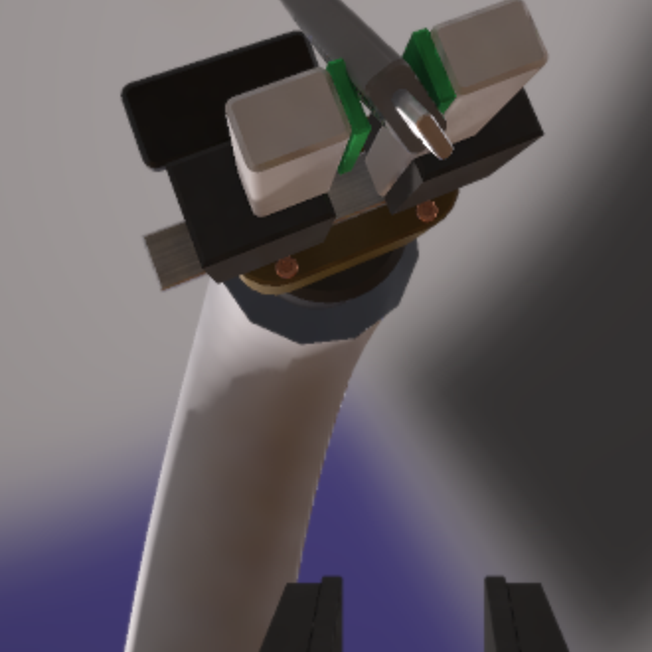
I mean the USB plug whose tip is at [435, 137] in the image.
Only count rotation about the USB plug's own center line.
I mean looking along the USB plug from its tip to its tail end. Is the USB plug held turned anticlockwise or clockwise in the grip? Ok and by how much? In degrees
Anticlockwise, 19°
